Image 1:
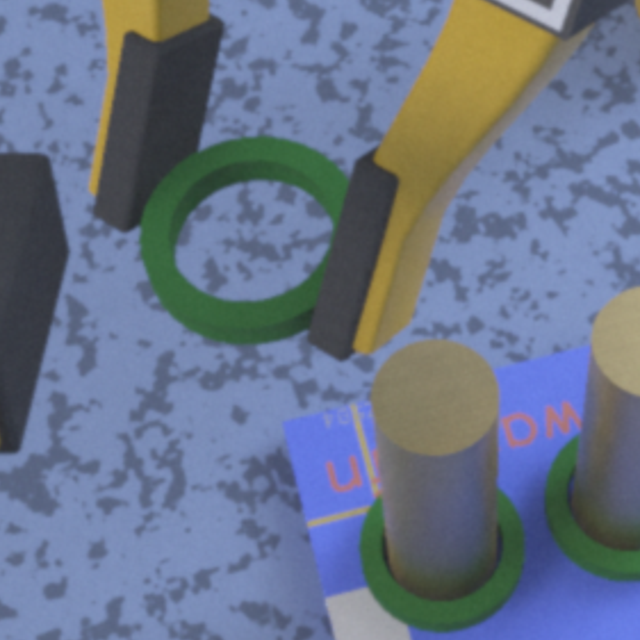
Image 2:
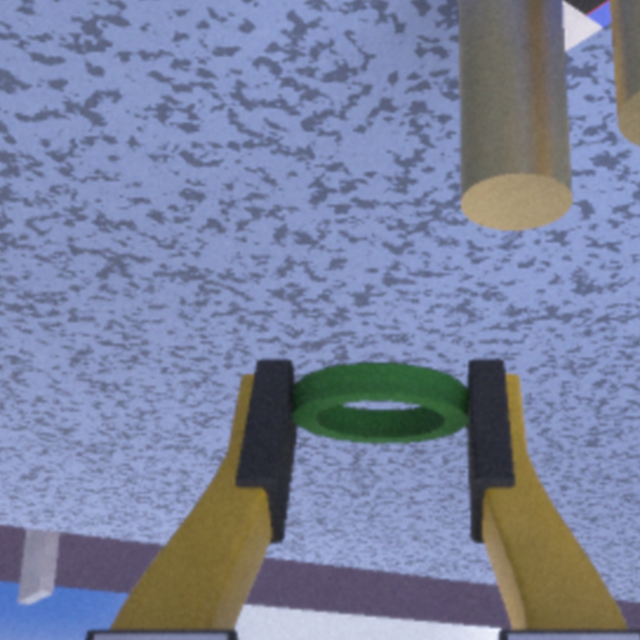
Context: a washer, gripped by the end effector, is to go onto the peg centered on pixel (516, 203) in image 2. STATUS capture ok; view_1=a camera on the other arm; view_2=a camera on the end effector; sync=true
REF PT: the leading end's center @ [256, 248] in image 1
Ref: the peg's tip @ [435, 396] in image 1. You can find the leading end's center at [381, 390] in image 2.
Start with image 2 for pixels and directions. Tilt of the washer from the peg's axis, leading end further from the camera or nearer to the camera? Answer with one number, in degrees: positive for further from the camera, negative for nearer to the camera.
-1.9
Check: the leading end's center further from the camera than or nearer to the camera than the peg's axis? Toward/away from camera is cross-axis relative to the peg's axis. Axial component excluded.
Further
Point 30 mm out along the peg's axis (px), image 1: [429, 281]
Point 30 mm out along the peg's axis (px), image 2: [522, 387]
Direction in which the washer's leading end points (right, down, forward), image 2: [0.01, -0.96, 0.29]
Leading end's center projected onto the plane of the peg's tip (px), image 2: [383, 224]
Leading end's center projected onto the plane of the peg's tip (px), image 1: [279, 358]
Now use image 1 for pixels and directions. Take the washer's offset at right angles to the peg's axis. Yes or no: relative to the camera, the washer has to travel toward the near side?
Yes
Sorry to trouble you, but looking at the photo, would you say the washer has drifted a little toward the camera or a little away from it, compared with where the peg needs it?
away
